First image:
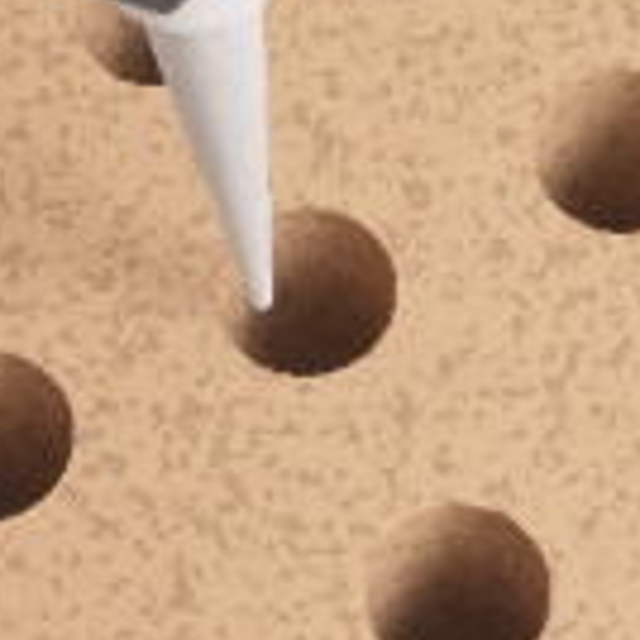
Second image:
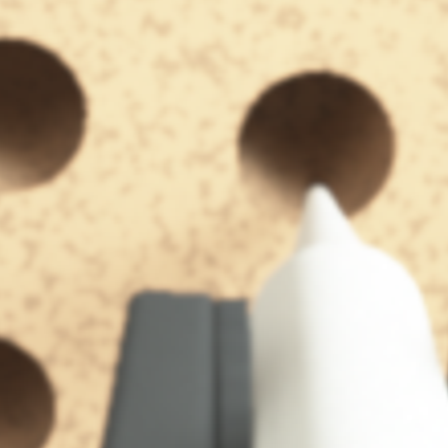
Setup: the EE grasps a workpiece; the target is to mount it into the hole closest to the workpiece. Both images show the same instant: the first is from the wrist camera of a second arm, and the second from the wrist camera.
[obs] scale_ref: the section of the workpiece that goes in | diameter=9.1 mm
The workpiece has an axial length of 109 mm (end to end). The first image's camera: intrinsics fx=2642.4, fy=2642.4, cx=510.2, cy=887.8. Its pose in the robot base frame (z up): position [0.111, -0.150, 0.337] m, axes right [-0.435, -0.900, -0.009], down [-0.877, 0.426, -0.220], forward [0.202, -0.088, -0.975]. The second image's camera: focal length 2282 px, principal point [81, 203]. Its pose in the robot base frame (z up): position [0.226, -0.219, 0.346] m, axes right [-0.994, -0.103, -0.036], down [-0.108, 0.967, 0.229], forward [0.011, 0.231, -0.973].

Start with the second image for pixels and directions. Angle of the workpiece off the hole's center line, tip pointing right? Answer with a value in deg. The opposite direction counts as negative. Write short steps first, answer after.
Tip at [317, 197]
50 mm back along its center line: [337, 335]
If it were straight, that would be at [362, 352]
The difference has a component of 24.8 px left
At about 13.8 px/mm, that's 24.8 / 13.8 = 1.8 mm
Its back end leans asin(1.8 / 50) = 2° that way, so its tip points right
=> +2
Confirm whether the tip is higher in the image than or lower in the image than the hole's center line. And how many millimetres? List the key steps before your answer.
Tip at [317, 197], hole at [316, 148]
Gap along the axis ≈ 3.2 mm
Pushed straight in, it lands at [315, 189]
Its miss has a component of 41.5 px down in the image
Scale that way ≈ 10.26 px/mm
Offset = 41.5 / 10.26 = 4.0 mm
=> lower, 4.0 mm
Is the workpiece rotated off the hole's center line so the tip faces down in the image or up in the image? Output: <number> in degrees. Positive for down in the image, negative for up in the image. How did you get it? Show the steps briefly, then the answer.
Tip at [317, 197]
50 mm back along its center line: [337, 335]
If it were straight, that would be at [362, 352]
The difference has a component of 17.1 px up in the image
At about 13.19 px/mm, that's 17.1 / 13.19 = 1.3 mm
Its back end leans asin(1.3 / 50) = 1° that way, so its tip points down in the image
=> +1
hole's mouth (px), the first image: [306, 291]
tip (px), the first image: [260, 298]
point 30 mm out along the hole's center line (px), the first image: [271, 108]
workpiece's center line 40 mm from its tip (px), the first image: [203, 15]
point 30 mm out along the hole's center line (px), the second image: [339, 223]
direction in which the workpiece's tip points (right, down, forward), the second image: [0.07, -0.20, 0.98]
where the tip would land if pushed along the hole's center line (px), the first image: [264, 315]
